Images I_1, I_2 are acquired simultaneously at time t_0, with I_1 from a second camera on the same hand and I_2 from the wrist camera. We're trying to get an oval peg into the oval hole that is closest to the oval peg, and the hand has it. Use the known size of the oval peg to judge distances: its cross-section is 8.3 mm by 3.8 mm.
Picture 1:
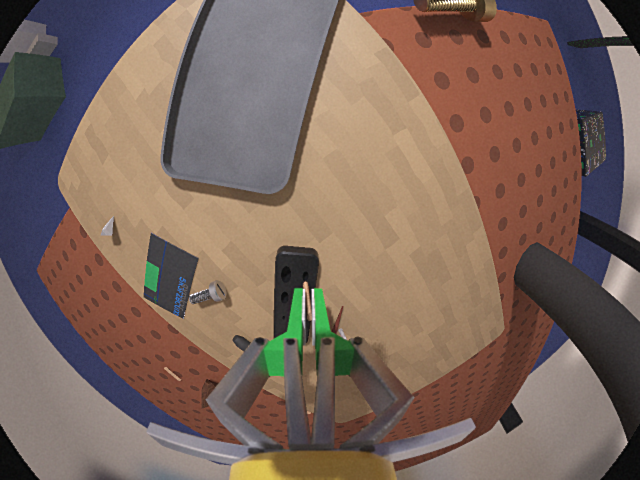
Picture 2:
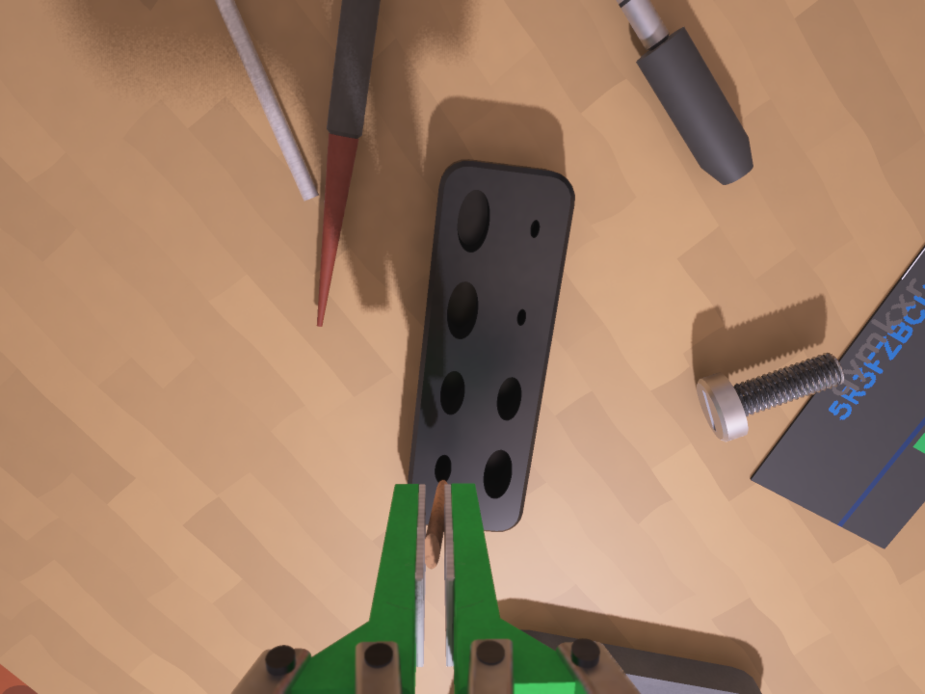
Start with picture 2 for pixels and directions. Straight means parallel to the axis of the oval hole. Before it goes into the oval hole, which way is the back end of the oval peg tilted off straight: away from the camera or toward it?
The back end is tilted 8° toward the camera.
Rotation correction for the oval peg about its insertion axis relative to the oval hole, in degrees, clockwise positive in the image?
+6
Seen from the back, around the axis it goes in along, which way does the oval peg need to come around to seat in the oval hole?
Clockwise
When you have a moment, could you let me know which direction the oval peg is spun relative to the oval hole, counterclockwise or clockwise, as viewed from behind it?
Counterclockwise
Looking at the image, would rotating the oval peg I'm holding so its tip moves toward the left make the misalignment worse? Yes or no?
No
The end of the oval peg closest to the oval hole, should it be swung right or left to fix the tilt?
It should be swung left.
